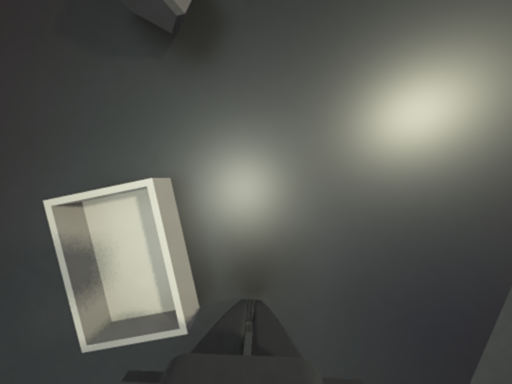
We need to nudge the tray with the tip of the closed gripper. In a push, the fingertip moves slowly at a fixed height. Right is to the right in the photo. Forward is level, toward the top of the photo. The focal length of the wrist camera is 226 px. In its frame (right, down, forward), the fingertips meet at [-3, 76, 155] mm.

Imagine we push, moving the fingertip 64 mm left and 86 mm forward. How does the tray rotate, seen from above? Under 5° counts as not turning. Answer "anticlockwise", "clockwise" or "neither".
anticlockwise

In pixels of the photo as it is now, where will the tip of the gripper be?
[155, 176]

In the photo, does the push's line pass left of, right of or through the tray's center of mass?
Right of it
